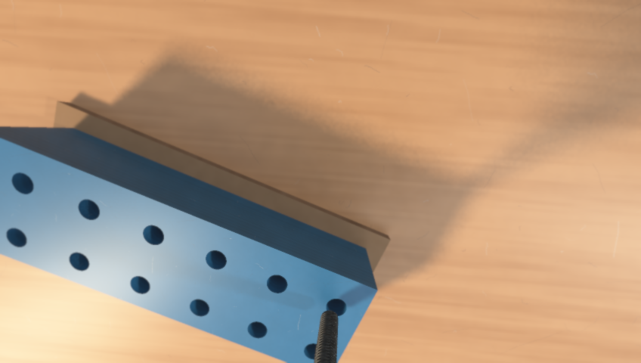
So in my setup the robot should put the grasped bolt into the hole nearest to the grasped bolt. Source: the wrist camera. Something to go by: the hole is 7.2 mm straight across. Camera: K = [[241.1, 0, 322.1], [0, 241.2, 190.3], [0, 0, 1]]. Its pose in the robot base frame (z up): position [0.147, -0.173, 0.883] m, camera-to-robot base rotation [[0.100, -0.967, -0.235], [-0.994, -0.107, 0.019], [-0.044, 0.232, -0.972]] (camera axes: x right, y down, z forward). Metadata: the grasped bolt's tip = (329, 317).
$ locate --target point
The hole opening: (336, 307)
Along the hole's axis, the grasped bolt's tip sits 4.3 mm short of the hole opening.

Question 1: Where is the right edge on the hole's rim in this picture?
(346, 307)
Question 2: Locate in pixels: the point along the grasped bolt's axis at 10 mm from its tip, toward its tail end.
(327, 340)
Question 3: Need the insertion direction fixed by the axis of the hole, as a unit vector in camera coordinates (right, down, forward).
[0.04, -0.23, 0.97]
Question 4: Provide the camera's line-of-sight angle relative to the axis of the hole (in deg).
39
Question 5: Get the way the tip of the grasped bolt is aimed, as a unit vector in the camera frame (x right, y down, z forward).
[0.09, -0.15, 0.98]
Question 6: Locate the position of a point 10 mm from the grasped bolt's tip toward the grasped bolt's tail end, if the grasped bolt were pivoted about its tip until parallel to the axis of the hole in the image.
(328, 343)
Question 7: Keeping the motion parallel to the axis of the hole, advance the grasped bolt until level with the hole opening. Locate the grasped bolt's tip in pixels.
(329, 308)
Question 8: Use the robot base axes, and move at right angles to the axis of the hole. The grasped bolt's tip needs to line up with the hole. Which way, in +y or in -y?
-y
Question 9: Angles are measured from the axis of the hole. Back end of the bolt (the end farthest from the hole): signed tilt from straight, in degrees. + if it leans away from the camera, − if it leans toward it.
-5°
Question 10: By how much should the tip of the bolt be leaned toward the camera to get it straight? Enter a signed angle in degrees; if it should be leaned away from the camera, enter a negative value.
5°
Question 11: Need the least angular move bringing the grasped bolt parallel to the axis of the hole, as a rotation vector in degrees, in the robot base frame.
[3, -4, 0]
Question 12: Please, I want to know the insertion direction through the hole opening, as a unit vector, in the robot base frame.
[0.00, 0.00, -1.00]
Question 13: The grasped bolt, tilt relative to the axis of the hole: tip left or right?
Right
